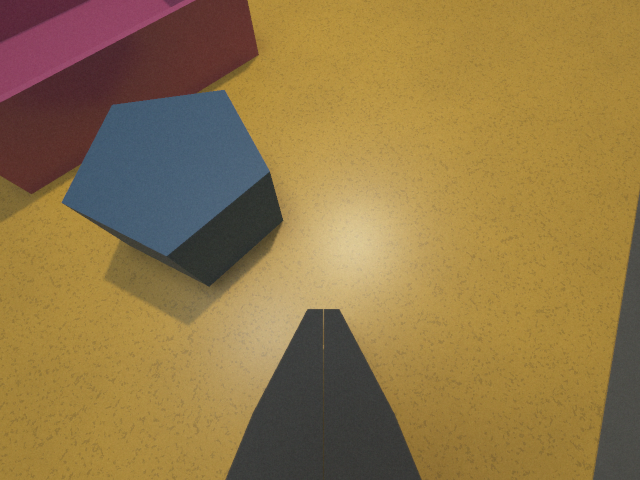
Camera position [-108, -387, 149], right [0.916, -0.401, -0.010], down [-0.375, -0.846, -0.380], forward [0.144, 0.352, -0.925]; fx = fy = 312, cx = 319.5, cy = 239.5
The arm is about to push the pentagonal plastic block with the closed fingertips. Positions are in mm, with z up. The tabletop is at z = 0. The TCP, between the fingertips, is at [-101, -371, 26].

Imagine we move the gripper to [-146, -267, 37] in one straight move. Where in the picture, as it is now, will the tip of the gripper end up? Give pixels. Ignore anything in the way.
[139, 142]

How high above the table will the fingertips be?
37 mm

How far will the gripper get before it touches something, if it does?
About 48 mm

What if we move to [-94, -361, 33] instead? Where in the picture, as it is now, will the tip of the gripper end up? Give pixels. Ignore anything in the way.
[331, 285]

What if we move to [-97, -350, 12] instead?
[314, 277]

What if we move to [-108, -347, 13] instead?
[289, 280]

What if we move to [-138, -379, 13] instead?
[247, 380]

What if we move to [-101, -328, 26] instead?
[284, 228]
